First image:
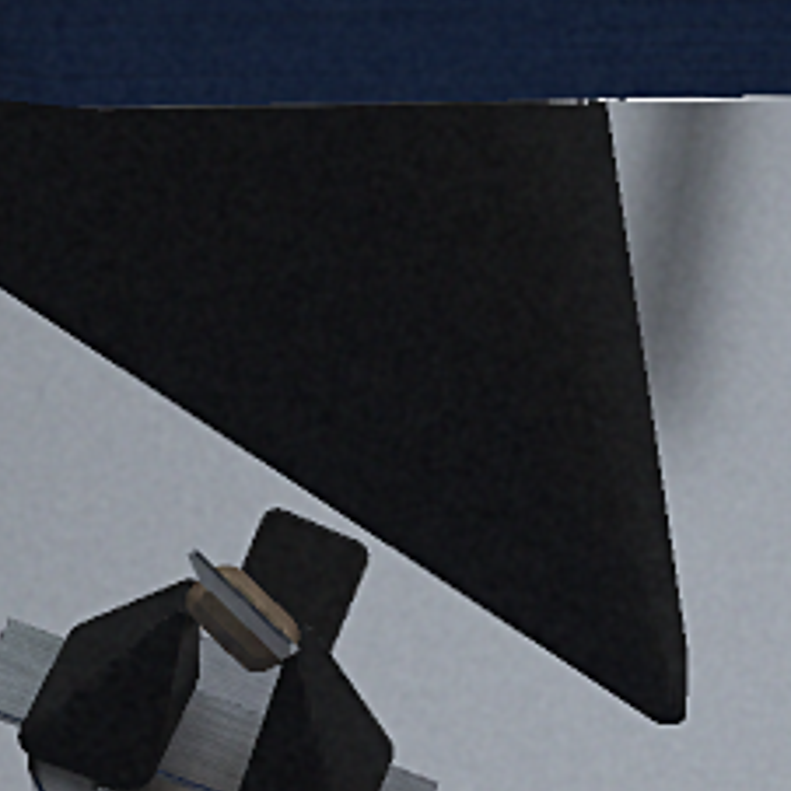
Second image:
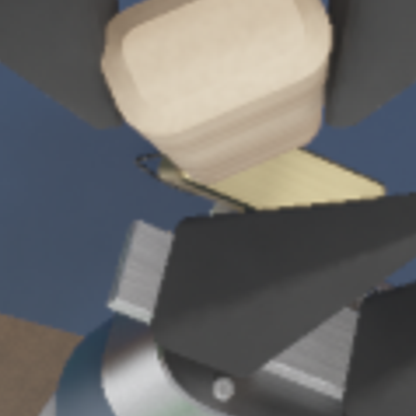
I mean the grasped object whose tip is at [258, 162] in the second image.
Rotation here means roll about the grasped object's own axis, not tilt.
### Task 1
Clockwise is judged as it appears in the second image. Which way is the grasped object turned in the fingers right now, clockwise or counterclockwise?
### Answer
Counterclockwise
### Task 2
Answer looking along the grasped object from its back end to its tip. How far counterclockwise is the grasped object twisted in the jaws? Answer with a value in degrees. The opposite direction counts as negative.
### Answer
22.8
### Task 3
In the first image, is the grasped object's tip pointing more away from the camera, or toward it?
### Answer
Toward
